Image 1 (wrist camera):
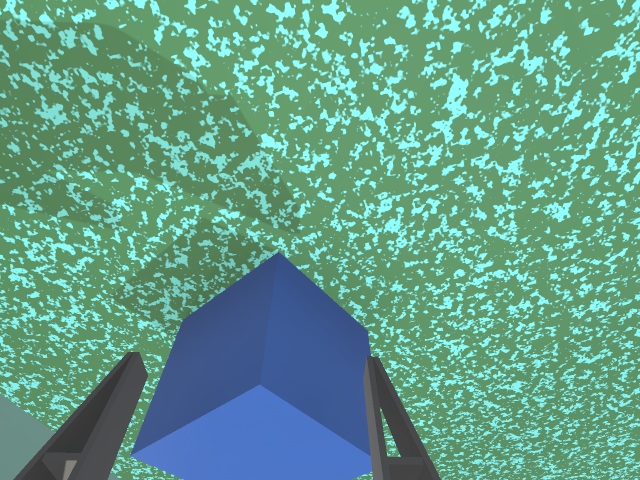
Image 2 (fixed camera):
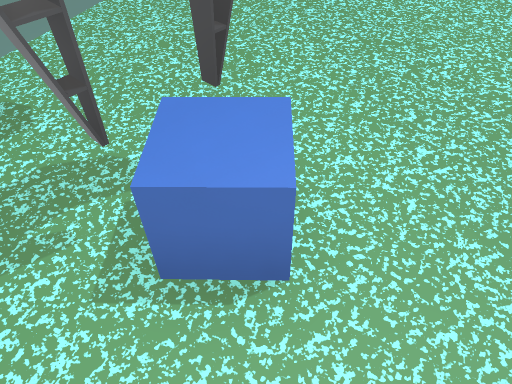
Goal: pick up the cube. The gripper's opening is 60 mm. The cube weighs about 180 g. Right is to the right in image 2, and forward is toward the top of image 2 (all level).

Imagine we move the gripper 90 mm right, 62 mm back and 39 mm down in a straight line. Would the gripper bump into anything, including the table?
Yes.
